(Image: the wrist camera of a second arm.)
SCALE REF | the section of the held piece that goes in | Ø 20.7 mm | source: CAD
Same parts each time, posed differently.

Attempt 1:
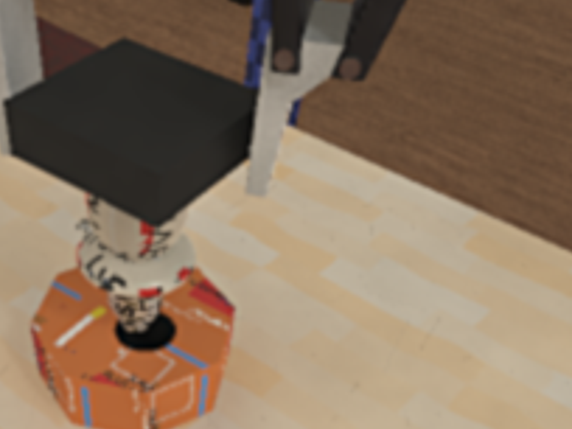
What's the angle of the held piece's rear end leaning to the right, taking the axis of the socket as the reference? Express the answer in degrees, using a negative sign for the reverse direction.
1
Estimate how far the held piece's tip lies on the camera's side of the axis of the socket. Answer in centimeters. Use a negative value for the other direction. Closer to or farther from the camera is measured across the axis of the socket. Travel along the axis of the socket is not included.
-0.32
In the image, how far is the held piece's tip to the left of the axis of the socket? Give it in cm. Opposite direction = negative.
0.38

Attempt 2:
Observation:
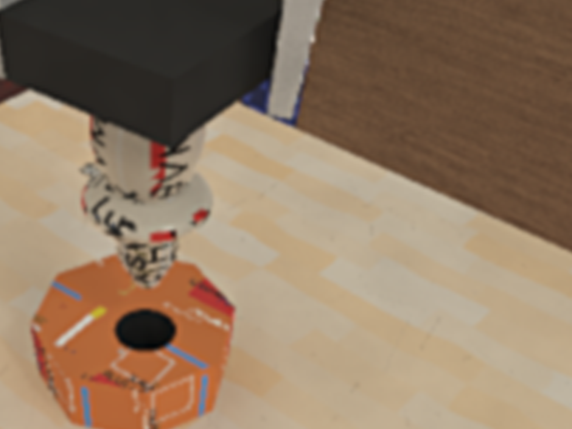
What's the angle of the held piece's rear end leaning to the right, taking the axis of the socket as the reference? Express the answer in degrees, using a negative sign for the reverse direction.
0
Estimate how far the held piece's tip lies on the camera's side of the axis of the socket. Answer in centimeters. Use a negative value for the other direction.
0.03
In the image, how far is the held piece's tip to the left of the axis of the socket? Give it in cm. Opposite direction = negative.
-0.06

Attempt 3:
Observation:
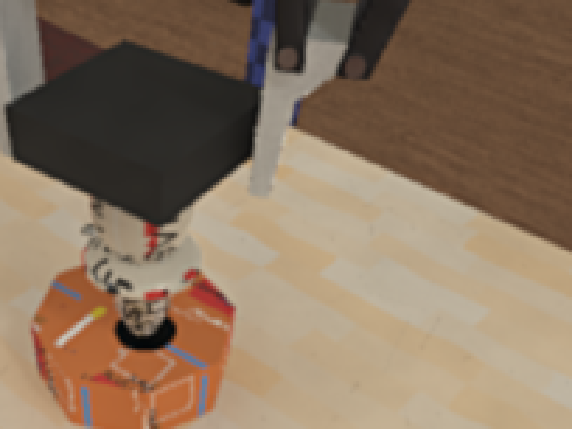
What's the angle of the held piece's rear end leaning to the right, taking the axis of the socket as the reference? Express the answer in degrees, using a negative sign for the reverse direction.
0
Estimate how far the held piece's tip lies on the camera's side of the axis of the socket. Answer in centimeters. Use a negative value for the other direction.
-0.03
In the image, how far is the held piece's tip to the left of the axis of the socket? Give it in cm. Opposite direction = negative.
0.09

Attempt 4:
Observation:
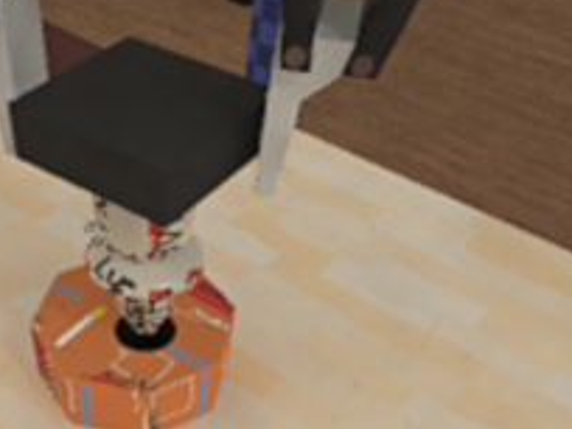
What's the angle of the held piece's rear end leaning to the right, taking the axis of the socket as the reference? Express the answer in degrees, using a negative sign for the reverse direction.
0
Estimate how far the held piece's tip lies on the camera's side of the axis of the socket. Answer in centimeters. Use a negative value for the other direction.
0.00
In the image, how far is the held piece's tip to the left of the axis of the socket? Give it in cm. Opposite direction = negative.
0.00

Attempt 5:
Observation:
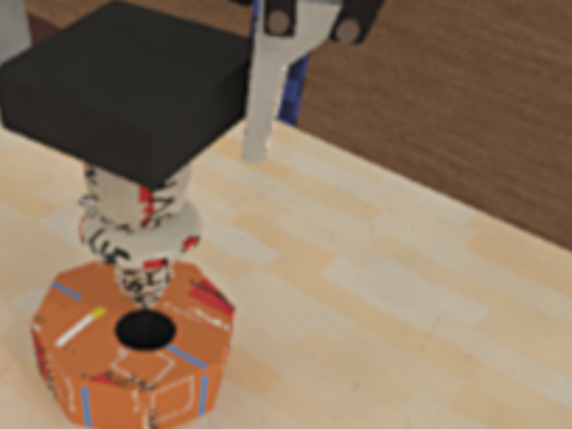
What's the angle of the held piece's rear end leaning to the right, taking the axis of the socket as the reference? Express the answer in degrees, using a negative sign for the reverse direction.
-3
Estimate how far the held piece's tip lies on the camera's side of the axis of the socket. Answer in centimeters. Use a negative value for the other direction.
-0.43
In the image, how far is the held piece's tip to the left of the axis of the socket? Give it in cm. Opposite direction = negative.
0.01

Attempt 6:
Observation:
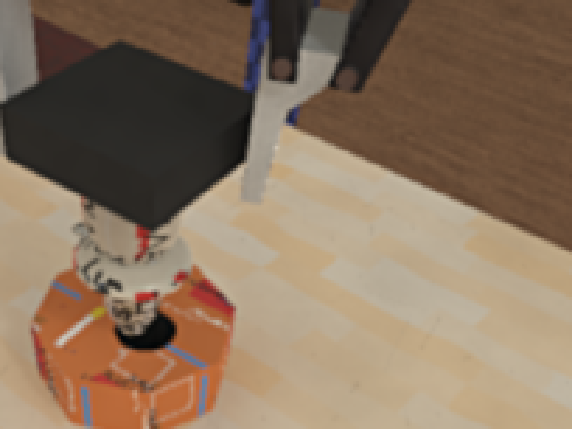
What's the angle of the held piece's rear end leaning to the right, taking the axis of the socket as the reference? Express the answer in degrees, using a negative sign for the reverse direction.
1
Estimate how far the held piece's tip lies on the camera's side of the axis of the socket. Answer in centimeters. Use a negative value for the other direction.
-0.15
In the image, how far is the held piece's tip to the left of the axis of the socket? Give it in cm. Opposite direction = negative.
0.50

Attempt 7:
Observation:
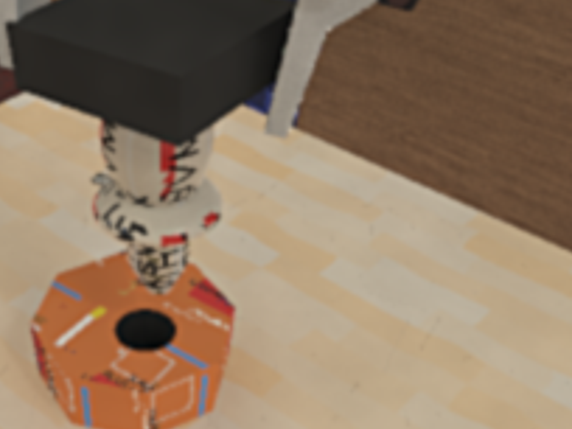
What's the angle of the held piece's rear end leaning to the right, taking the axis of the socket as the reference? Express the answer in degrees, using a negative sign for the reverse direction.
-2
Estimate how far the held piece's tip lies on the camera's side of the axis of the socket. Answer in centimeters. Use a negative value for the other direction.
0.11
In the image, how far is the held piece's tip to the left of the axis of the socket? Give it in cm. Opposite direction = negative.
-0.47

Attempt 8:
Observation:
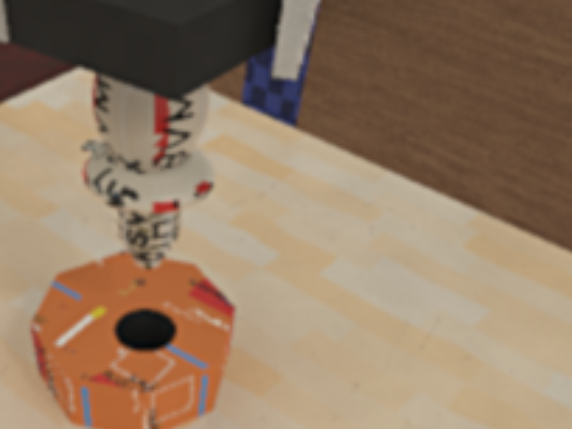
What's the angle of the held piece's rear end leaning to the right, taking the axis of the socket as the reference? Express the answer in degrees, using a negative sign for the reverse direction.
1
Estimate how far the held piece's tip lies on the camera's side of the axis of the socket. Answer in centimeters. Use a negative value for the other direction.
-0.34
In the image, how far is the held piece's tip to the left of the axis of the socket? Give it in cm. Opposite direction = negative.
-0.08
